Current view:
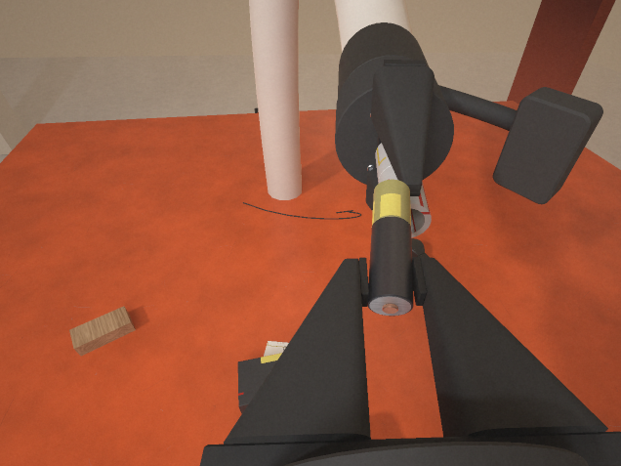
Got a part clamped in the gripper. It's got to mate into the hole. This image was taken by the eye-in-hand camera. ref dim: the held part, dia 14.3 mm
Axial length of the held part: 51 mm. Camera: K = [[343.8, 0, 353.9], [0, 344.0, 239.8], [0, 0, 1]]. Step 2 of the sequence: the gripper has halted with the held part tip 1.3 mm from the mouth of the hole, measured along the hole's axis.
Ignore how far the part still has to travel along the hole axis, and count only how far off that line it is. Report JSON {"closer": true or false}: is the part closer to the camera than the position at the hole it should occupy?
{"closer": true}

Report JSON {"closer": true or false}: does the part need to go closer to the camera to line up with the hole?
{"closer": false}

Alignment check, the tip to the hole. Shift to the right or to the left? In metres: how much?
Right, 0.0041 m

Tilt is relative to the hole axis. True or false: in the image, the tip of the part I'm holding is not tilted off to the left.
True

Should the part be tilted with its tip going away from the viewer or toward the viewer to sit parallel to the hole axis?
Away

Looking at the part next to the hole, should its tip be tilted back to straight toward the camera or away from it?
Its tip should be tilted back away from the camera.

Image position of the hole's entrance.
(406, 222)

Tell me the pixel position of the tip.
(391, 192)

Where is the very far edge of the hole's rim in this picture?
(408, 234)

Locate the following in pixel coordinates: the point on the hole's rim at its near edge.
(404, 208)

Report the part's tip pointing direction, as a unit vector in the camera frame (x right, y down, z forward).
[0.08, -0.79, 0.60]

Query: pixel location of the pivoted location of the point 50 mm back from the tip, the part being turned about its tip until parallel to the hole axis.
(407, 298)

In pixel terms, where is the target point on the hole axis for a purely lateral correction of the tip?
(407, 224)

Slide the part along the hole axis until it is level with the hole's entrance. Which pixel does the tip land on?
(391, 190)
